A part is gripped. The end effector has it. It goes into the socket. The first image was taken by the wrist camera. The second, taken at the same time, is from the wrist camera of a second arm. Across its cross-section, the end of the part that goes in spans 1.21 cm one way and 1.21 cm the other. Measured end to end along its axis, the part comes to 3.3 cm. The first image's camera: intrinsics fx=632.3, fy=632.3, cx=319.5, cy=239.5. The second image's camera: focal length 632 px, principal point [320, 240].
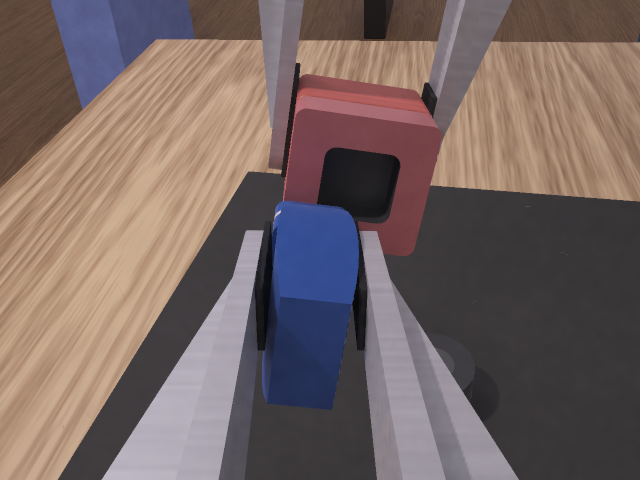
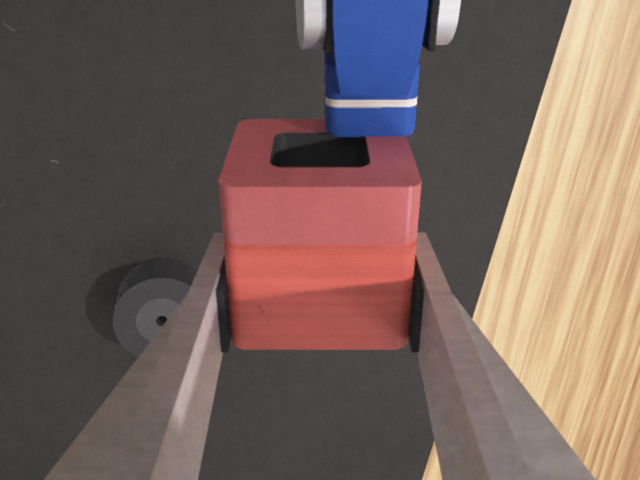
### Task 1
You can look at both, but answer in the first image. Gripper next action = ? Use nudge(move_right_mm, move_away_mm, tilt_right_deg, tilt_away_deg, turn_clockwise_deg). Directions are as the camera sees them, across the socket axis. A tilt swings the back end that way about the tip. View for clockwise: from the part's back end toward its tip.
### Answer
nudge(8.7, -8.1, 0, 0, 1)
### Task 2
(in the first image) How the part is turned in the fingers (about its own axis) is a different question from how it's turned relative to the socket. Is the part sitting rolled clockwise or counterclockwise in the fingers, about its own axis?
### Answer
Clockwise
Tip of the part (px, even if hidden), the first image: [308, 234]
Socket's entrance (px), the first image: [357, 186]
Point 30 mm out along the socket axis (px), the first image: [373, 282]
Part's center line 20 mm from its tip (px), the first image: [308, 299]
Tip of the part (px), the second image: [367, 122]
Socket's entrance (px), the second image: [320, 148]
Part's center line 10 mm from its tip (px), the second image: [370, 50]
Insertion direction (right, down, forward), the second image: [0.00, 0.87, 0.49]
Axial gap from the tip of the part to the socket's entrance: 0.1 mm
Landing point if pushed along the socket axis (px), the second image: [367, 123]
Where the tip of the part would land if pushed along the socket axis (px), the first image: [308, 234]
